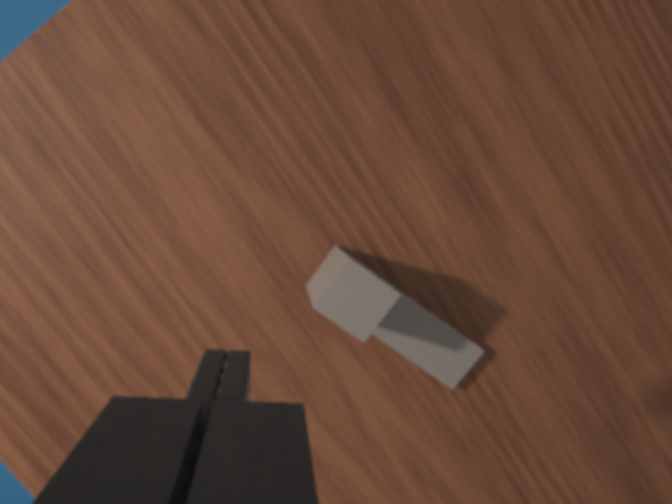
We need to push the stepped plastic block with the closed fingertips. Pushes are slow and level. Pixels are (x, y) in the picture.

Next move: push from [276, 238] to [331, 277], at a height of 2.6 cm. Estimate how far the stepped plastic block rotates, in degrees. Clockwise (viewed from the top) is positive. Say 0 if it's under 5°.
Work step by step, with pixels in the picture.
In the picture, it goes mostly right.
The center of mass is at [368, 302].
The push's line passes through the center of mass.
Pushing right, through the center of mass, slides it with almost no turn.
Answer: 0
